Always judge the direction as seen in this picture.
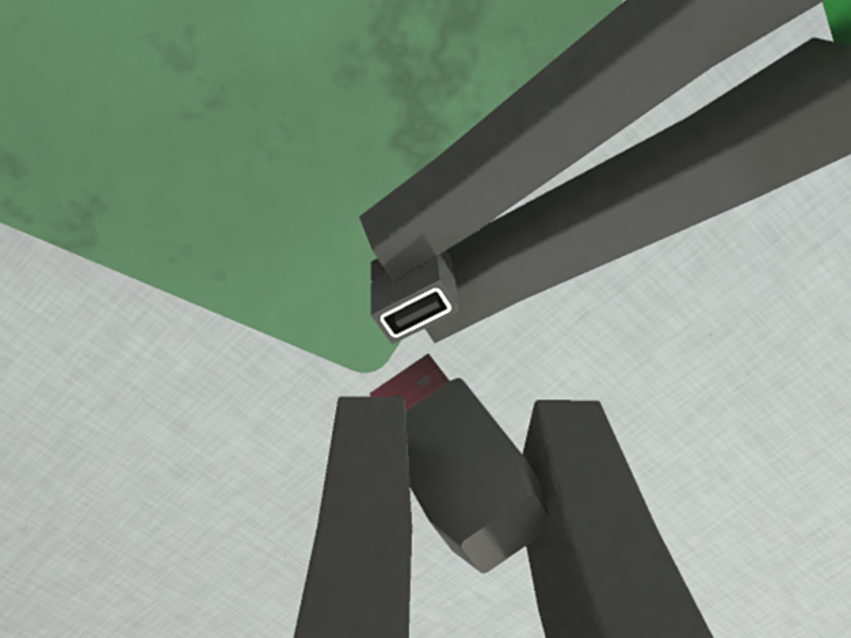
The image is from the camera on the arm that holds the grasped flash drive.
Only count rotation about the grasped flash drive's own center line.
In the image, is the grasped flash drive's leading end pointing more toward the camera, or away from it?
away
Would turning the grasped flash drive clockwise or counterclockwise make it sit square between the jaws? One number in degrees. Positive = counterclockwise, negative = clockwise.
-31
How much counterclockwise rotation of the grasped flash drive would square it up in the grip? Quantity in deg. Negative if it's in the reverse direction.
-31
